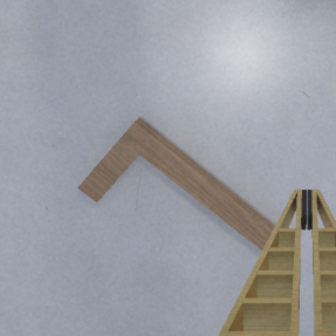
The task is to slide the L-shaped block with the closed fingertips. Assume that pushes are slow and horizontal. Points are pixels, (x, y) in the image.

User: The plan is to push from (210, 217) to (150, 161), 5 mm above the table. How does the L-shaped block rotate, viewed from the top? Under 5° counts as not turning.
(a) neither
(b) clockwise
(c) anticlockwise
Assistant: a
